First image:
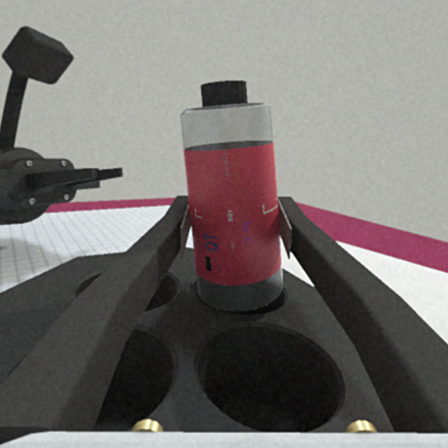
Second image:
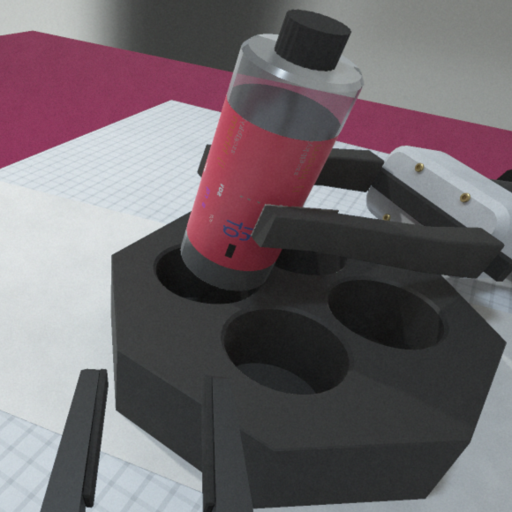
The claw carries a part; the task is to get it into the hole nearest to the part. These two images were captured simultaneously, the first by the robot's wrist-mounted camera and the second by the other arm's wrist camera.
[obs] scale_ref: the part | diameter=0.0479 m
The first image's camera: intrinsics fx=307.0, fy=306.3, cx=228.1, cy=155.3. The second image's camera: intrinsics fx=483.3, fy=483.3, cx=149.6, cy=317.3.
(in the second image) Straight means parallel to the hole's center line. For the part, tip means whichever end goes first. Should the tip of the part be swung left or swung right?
It should be swung right.

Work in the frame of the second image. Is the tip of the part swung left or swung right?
It's swung left.

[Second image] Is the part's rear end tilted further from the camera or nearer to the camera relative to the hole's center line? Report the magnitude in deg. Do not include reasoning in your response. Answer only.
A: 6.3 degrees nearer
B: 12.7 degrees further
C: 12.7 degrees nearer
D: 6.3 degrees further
A

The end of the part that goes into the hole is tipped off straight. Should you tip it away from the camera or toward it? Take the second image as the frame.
toward

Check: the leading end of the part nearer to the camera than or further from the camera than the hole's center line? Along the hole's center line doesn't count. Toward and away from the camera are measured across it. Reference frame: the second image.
further

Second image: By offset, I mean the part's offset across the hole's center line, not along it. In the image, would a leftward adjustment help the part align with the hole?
Yes

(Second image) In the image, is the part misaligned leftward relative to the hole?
No
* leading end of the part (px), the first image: [240, 287]
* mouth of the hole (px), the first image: [238, 287]
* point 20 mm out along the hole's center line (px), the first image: [241, 254]
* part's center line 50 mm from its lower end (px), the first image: [233, 201]
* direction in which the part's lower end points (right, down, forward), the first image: [0.08, 0.99, 0.12]
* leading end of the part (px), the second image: [224, 261]
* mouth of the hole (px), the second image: [207, 270]
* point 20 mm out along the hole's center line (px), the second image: [213, 237]
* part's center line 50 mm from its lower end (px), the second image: [257, 177]
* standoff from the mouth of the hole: 4.2 mm
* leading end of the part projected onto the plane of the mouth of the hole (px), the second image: [222, 267]
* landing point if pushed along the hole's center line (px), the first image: [239, 294]

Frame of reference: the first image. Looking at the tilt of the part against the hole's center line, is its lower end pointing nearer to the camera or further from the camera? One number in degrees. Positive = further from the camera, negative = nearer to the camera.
5.0

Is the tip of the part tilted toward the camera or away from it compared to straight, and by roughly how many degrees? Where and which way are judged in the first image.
Away from the camera, 5.0°
